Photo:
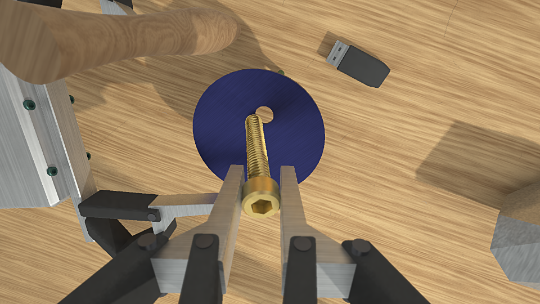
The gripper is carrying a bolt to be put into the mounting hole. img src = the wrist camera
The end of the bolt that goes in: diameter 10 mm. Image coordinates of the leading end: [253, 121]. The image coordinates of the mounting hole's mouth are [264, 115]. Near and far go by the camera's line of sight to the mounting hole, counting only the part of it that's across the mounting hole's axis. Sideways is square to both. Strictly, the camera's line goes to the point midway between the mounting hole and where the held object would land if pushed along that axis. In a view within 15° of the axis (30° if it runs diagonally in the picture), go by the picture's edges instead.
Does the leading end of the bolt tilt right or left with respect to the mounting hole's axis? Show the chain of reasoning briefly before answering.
Leading end at [253, 121]
50 mm back along its center line: [259, 177]
If it were straight, that would be at [229, 161]
The difference has a component of 33.6 px right
At about 2.34 px/mm, that's 33.6 / 2.34 = 14.4 mm
Its rear end leans asin(14.4 / 50) = 17° that way, so its leading end points left
Answer: left
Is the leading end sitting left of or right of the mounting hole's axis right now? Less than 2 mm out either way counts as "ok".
left
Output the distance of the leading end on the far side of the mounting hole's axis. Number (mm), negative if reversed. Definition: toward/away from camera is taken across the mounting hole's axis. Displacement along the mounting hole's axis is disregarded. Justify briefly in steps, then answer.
Leading end at [253, 121], mounting hole at [264, 115]
Gap along the axis ≈ 1.4 mm
Pushed straight in, it lands at [254, 120]
Its miss has a component of 9.3 px farther from the camera
Scale that way ≈ 1.57 px/mm
Offset = 9.3 / 1.57 = 5.9 mm
Answer: 5.9
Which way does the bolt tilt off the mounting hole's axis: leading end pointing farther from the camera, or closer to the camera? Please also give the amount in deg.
closer, 2°
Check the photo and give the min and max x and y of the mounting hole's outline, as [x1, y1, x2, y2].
[254, 106, 273, 124]
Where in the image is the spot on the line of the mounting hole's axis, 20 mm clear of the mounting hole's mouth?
[257, 127]
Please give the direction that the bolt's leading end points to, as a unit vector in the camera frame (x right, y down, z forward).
[-0.10, -0.59, 0.80]
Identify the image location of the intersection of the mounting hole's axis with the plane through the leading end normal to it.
[263, 116]
